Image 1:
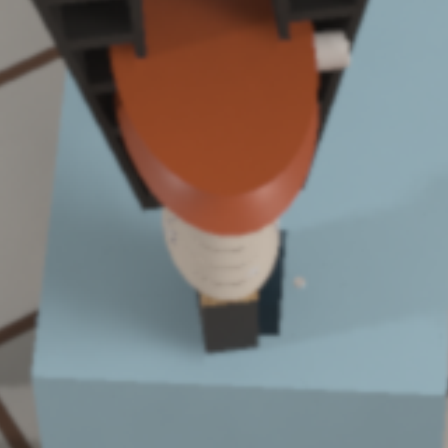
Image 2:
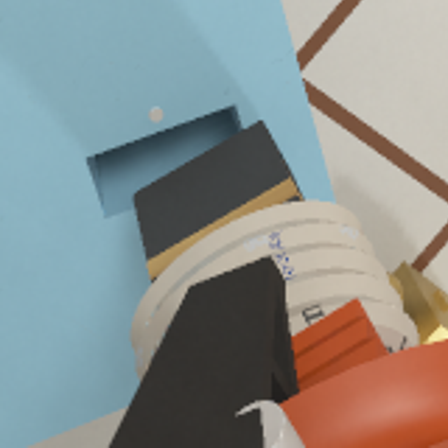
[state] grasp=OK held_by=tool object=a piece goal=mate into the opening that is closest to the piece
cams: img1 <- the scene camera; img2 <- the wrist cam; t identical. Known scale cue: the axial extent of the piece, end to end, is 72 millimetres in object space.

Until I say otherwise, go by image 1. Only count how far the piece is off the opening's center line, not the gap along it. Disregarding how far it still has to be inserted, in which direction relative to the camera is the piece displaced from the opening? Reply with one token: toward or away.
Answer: toward
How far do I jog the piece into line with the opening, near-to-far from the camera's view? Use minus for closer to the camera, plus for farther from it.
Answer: +4.3 mm
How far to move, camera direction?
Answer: 4.3 mm away from the camera.
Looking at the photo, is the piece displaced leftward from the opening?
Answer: Yes
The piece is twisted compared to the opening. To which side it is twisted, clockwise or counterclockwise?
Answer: Counterclockwise
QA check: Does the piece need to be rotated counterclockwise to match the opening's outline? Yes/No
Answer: No
